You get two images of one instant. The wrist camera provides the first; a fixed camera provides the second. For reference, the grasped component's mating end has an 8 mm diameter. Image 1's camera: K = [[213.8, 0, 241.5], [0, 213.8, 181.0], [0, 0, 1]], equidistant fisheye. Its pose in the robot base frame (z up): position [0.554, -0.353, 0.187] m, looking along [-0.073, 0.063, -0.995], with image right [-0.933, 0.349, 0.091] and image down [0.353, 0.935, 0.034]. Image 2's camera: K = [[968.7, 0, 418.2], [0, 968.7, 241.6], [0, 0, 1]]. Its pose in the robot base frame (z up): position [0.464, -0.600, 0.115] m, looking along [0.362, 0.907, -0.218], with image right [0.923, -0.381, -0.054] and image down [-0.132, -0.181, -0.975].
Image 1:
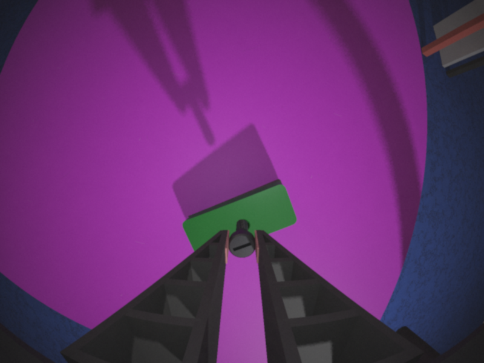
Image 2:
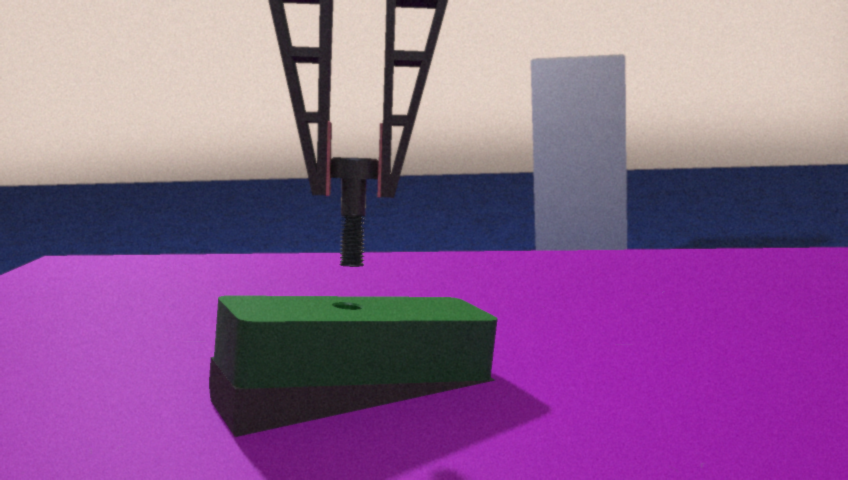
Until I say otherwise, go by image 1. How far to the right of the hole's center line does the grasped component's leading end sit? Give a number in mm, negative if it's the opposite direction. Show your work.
Tip at [242, 224], hole at [243, 225]
Gap along the axis ≈ 14.2 mm
Pushed straight in, it lands at [243, 218]
Its miss has a component of 1.5 px to the left
Scale that way ≈ 1.31 px/mm
Offset = 1.5 / 1.31 = 1.1 mm
Final answer: -1.1

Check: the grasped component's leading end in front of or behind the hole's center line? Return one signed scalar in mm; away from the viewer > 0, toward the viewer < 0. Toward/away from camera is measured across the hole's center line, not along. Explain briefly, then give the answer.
Image 1: tip at [242, 224], hole at [243, 225]
Image 2: tip at [351, 265], hole at [348, 305]
Let g be the gap along the axis, d the offset away from image 1's camera, and s the offset to the right in image 1
s ≈ -1.2 mm
In image 1 it looks -0.6 mm out along the axis: 0.3 g + 0.95 d + 0.01 s = -0.6
In image 2 it looks 12.7 mm out along the axis: 0.98 g + 0.21 d + 0.05 s = 12.7
Solving: g = 14.1 mm, d = -5.1 mm
Final answer: -5.1

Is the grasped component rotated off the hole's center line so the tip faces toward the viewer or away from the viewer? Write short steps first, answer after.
If it were straight, the grasped component would be seen about 17° from end-on
It's seen about 22° from end-on
Its tail end leans 22 - 17 = 5° away from the viewer, so its tip points toward the viewer
Final answer: toward

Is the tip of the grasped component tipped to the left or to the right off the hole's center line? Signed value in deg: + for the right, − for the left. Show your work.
Tip at [242, 224]
30 mm back along its center line: [242, 243]
If it were straight, that would be at [238, 239]
The difference has a component of 4.4 px to the right
At about 1.78 px/mm, that's 4.4 / 1.78 = 2.5 mm
Its tail end leans asin(2.5 / 30) = 5° that way, so its tip points to the left
Final answer: -5

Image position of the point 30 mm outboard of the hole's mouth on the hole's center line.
[240, 239]

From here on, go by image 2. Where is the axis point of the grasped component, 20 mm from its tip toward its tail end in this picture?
[353, 202]

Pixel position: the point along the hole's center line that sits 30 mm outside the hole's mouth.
[356, 214]

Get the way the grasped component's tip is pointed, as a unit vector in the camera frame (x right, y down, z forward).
[-0.03, 1.00, 0.07]

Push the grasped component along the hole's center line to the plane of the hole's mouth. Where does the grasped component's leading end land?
[347, 309]
